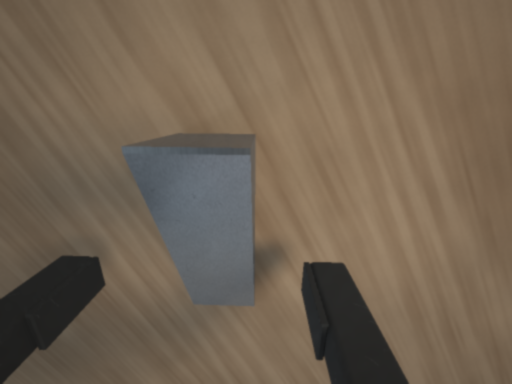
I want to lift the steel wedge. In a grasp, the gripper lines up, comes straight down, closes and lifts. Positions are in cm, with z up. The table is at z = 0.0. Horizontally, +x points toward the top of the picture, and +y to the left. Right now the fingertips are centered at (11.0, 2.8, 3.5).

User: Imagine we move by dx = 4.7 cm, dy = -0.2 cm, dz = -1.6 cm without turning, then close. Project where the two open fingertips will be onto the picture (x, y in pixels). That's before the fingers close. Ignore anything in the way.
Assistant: (107, 143) and (309, 145)

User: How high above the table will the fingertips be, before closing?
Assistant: 2.0 cm

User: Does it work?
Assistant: Yes
